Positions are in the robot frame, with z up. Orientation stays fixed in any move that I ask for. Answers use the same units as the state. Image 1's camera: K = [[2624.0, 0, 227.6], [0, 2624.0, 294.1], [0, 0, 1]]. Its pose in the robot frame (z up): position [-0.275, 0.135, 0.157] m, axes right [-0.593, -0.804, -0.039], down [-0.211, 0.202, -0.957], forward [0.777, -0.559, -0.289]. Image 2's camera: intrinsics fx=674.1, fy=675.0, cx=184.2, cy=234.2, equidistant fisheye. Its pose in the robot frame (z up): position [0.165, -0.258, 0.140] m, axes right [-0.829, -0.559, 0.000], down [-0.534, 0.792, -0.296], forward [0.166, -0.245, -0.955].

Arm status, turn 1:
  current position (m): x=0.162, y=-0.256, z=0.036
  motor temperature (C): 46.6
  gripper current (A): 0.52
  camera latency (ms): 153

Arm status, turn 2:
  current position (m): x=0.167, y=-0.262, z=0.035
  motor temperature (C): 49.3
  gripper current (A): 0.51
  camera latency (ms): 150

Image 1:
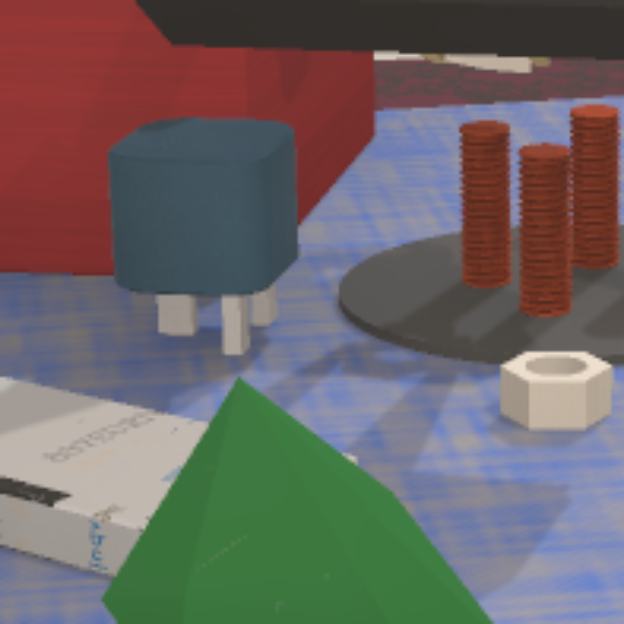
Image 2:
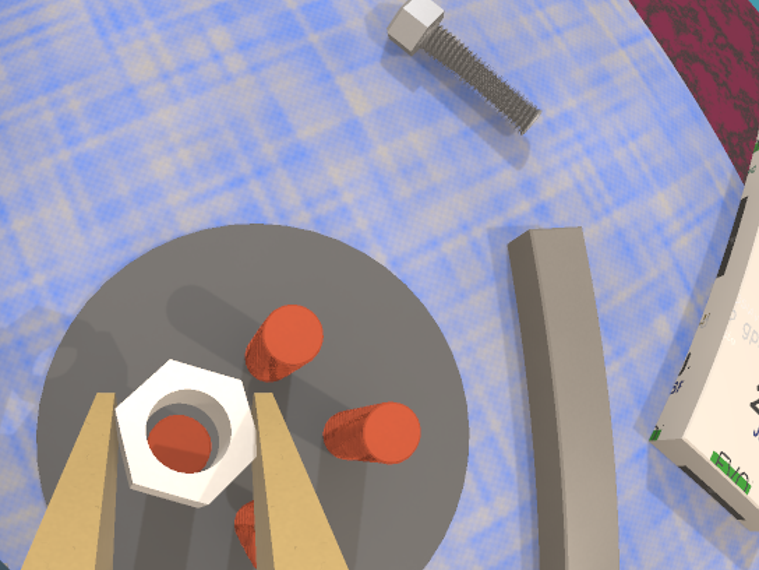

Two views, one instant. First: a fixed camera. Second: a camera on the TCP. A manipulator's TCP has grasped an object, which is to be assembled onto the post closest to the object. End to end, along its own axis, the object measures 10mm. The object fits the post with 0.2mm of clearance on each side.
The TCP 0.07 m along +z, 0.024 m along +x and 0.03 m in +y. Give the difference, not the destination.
x=0.024, y=0.030, z=0.070
